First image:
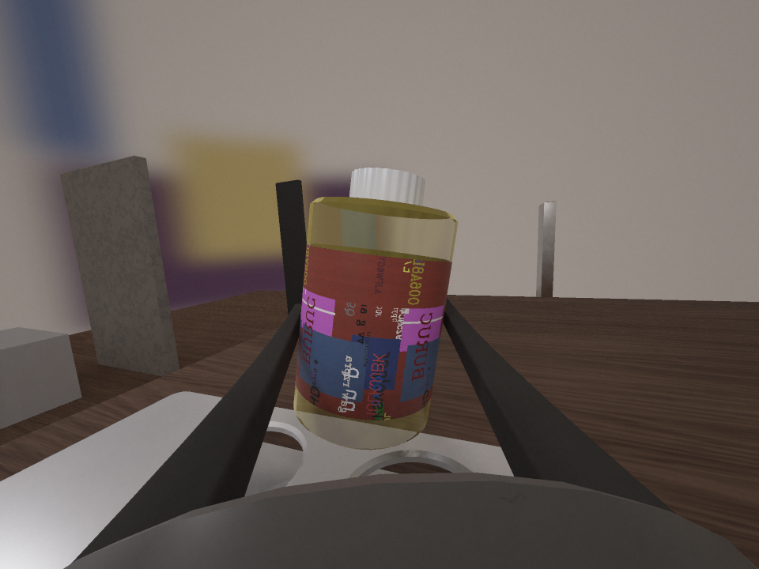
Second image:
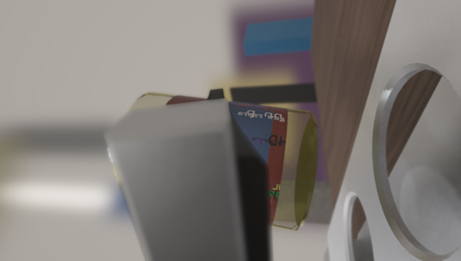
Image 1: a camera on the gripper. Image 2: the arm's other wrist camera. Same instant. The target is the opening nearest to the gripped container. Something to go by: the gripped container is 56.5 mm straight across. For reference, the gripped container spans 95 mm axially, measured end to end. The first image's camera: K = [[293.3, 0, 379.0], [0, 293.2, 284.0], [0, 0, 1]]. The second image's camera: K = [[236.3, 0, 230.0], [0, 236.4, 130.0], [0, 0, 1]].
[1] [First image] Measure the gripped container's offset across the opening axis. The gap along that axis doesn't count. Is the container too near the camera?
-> No
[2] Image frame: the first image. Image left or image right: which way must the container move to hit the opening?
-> Image right
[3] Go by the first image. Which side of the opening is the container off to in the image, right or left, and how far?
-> Left, 19.4 mm
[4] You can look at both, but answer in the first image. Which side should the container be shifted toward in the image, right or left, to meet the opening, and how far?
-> Right, 19.4 mm
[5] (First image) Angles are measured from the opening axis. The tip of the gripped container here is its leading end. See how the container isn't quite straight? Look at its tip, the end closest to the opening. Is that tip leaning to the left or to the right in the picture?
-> Left
